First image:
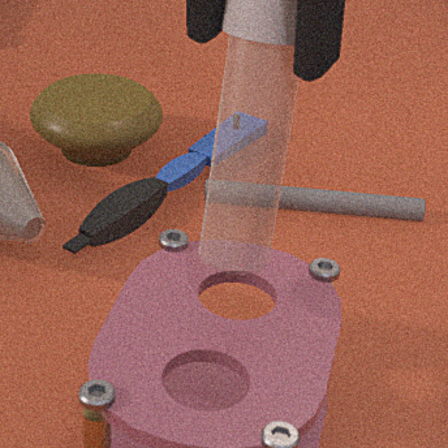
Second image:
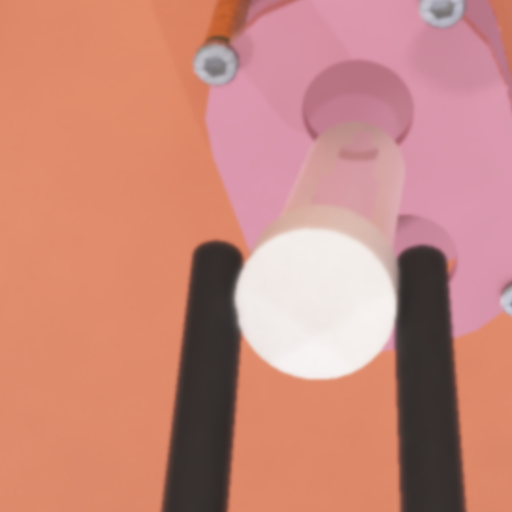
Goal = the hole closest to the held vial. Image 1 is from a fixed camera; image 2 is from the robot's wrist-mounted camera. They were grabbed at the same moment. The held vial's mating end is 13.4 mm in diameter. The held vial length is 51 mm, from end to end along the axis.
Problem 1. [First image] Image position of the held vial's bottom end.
x=233, y=261

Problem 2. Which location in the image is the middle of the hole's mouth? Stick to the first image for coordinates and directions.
x=237, y=294

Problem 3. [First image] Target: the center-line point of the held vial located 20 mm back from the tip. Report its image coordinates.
x=248, y=161

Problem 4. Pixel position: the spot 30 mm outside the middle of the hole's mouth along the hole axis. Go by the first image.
x=249, y=164

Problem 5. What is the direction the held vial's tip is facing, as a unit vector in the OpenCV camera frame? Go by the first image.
[-0.11, 0.93, 0.35]

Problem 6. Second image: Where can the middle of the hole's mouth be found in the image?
x=358, y=111

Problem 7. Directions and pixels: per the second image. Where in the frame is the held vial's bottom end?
x=355, y=167

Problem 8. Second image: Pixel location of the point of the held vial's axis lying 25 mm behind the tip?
x=338, y=224

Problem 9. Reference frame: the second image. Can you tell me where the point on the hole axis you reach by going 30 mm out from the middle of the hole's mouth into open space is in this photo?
x=349, y=220

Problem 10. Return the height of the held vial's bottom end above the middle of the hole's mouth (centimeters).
1.03

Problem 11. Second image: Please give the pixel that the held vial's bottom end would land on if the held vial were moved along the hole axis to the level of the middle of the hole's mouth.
x=358, y=133

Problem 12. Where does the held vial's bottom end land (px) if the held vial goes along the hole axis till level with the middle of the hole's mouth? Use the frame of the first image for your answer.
x=229, y=303

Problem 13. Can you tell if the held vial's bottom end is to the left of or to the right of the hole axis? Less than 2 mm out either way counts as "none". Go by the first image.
none

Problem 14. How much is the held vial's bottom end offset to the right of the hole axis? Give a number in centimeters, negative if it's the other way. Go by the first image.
-0.15

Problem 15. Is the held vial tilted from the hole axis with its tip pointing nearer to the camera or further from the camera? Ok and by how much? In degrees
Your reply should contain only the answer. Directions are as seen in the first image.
13° nearer

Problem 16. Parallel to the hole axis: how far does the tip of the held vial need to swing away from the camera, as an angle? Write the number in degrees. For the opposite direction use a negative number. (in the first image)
+13

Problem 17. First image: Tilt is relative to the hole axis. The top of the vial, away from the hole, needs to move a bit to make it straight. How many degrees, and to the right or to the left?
3° to the left

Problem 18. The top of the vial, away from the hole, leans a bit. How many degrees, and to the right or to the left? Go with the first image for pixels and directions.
3° to the right

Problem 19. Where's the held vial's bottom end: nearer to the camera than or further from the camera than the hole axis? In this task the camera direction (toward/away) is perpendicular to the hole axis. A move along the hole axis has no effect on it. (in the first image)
nearer

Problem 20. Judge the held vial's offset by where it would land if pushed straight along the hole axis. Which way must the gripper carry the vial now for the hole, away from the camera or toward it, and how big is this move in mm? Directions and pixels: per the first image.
Away from the camera, 3.1 mm.

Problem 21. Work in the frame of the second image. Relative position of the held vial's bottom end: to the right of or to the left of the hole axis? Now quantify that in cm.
0.03 cm right

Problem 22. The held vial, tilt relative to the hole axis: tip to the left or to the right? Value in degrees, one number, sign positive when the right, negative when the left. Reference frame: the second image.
+3
